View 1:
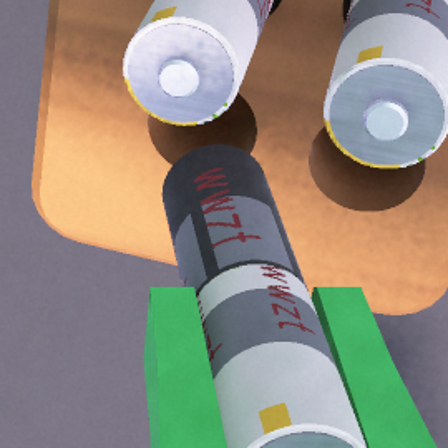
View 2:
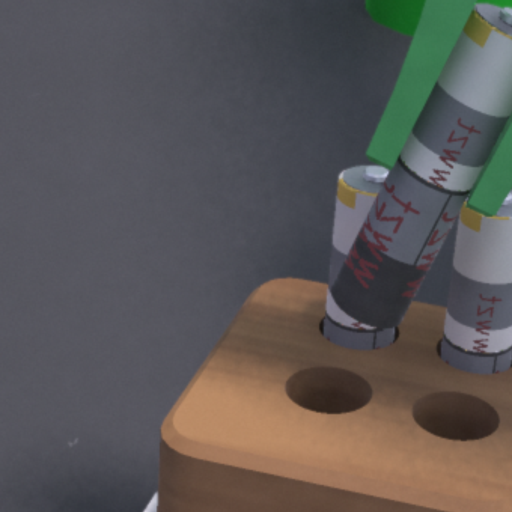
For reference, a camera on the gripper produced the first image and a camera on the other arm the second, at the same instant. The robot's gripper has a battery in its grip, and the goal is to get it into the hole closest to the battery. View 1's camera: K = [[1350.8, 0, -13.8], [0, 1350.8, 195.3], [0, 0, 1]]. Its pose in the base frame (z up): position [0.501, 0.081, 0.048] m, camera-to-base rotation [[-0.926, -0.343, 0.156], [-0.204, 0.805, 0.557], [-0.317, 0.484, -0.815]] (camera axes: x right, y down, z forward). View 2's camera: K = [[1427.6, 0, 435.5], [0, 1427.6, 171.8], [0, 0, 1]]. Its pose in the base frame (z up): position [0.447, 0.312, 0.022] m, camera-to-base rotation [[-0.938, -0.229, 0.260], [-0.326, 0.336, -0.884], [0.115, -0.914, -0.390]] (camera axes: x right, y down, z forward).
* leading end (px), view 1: x=213, y=188
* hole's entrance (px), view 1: x=201, y=127
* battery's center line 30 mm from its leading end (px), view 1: x=267, y=367
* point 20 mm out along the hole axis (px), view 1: x=163, y=218
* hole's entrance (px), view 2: x=328, y=389
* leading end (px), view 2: x=365, y=306
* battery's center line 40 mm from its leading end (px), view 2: x=496, y=50
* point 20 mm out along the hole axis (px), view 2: x=341, y=260
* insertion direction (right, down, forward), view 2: [-0.12, 0.91, 0.39]
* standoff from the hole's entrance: 13.5 mm
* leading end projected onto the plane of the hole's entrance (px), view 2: x=355, y=392
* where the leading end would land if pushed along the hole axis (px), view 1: x=235, y=129
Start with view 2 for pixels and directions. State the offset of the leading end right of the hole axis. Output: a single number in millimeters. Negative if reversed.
3.7
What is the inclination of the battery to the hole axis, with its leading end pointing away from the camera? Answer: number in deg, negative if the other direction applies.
1
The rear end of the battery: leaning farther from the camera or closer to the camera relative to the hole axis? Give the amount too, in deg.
closer, 1 deg
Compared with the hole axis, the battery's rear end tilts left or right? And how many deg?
right, 18 deg
